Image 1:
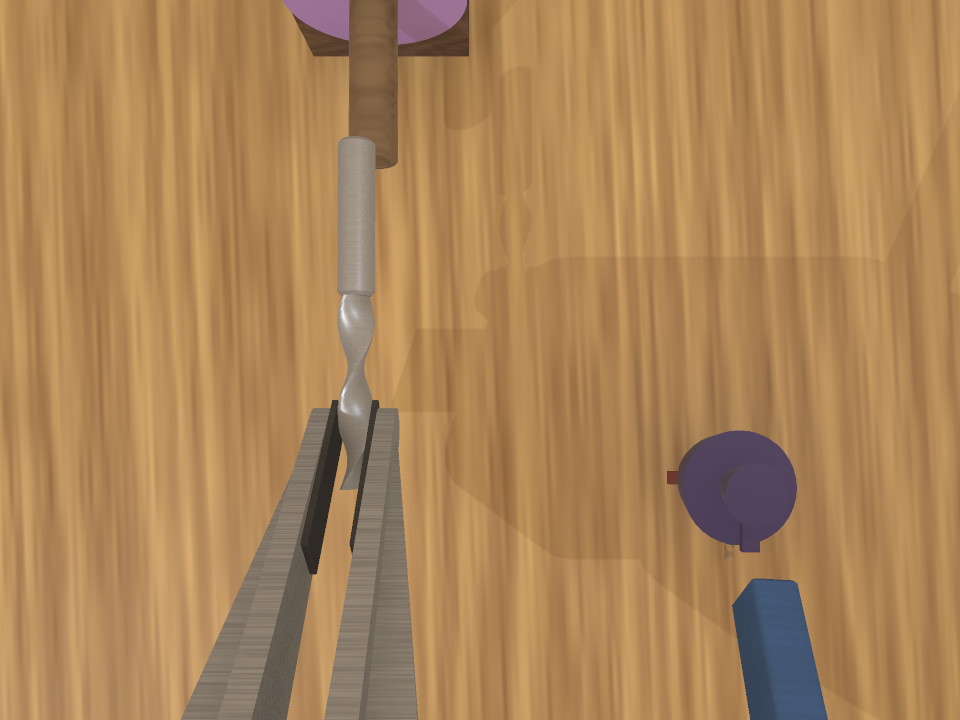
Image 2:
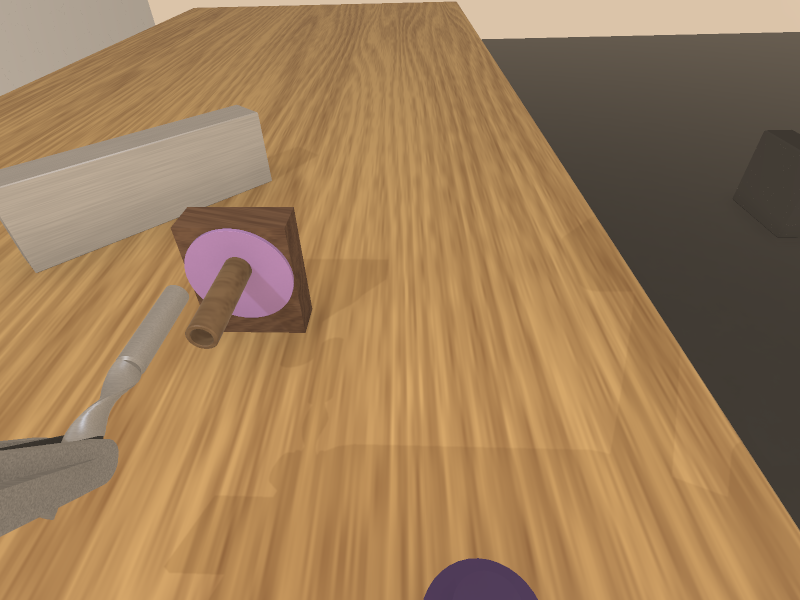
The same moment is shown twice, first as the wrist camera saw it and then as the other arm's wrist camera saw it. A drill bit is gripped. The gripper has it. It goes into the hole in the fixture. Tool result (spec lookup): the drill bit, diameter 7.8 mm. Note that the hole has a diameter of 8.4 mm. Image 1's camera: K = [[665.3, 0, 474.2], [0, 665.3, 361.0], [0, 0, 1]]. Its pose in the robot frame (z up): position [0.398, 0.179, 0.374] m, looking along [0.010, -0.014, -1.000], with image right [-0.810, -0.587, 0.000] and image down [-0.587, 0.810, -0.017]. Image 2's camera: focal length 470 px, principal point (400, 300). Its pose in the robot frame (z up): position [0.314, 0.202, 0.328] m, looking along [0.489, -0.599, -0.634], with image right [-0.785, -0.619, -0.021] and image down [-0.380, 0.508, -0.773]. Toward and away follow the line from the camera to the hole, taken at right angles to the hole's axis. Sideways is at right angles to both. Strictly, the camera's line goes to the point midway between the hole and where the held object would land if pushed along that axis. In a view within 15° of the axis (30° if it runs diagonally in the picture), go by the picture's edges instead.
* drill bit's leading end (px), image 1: (356, 141)
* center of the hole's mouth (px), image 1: (373, 162)
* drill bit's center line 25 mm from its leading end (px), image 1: (356, 259)
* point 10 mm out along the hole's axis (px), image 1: (373, 202)
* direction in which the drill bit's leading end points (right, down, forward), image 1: [0.00, -1.00, 0.02]
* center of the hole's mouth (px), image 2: (201, 337)
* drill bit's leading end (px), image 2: (177, 292)
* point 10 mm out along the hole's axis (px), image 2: (190, 358)
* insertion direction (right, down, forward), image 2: [0.04, -0.63, 0.77]
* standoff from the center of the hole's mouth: 3 mm
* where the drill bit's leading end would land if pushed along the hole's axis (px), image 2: (181, 287)
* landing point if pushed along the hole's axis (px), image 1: (356, 127)
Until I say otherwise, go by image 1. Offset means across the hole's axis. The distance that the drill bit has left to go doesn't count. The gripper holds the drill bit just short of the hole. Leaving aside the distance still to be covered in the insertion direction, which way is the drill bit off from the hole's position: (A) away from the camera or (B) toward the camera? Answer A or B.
B
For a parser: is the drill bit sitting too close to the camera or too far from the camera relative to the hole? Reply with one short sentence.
It is too close to the camera.
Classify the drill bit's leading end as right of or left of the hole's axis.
left
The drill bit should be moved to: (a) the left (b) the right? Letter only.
b
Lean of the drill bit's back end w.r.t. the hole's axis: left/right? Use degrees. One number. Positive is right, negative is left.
0
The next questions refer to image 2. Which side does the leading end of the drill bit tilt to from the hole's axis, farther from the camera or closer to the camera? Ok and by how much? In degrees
0°
